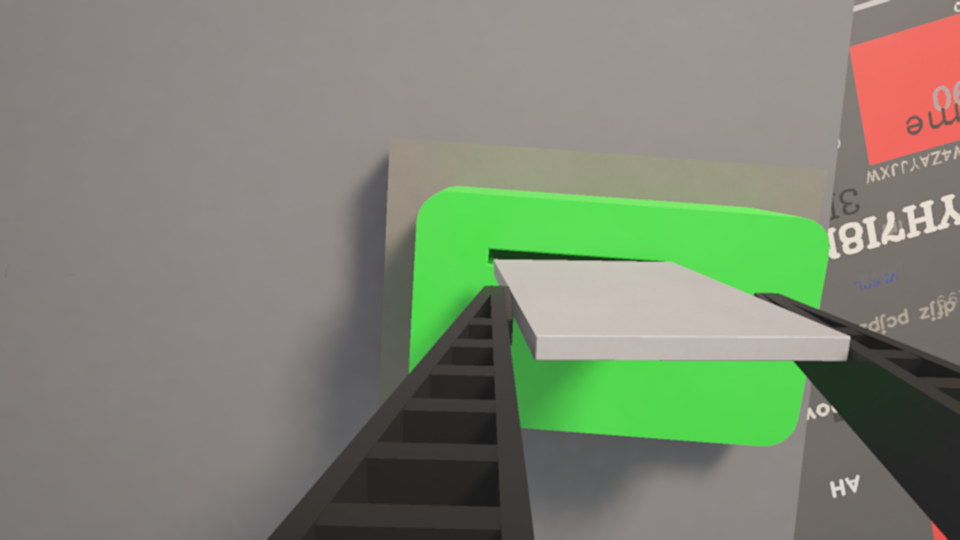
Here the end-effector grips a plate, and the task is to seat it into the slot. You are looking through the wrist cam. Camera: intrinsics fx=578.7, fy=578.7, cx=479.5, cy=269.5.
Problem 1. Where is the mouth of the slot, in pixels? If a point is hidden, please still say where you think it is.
(574, 263)
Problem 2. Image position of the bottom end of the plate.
(583, 268)
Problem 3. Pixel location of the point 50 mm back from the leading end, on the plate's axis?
(655, 320)
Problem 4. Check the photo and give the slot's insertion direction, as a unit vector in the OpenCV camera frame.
[0.02, -0.19, 0.98]
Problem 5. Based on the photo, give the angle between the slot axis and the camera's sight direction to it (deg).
13°
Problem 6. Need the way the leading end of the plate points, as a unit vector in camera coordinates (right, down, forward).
[-0.07, -0.18, 0.98]
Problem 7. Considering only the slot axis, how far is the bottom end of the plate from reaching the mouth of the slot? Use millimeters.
Can't tell exactly from nearly end-on: probably 0 to 10 mm. A look from the side would settle it.
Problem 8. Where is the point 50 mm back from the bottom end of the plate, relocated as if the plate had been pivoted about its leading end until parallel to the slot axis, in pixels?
(629, 322)
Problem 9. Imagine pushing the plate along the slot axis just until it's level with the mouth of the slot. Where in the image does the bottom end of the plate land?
(579, 263)
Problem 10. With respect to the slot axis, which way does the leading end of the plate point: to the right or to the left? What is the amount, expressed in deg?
Left, 5°
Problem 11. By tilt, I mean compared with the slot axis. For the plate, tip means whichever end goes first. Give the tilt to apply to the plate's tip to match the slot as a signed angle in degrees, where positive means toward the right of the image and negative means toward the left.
+5°
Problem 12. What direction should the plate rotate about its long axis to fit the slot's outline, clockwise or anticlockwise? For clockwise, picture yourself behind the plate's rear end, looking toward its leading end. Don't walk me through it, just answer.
Clockwise
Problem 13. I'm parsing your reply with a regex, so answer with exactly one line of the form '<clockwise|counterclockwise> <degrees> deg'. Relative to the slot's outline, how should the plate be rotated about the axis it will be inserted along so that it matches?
clockwise 3 deg
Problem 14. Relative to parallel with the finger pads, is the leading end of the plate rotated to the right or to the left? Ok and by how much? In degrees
Left, 4°
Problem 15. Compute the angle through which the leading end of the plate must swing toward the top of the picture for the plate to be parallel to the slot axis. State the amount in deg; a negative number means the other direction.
0
